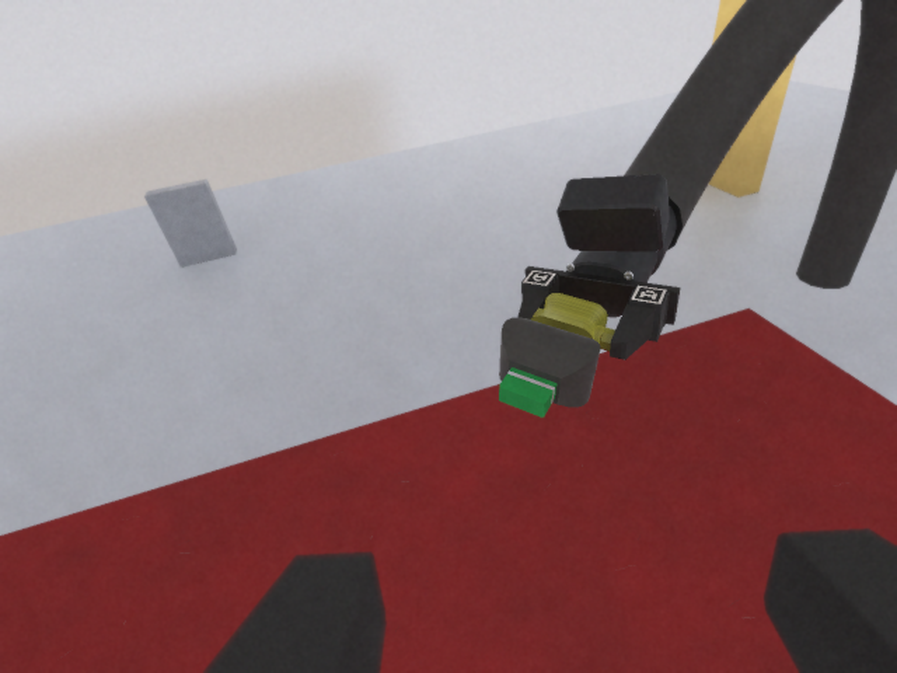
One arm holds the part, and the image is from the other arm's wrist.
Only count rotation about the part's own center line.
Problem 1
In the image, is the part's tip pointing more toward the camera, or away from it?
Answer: Toward
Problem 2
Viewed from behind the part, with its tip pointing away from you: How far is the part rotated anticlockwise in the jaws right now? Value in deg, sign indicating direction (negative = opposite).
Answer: 7
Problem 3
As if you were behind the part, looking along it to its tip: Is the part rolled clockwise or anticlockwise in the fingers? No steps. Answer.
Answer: Anticlockwise
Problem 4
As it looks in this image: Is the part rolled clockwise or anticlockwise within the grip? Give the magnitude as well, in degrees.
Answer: 7° clockwise
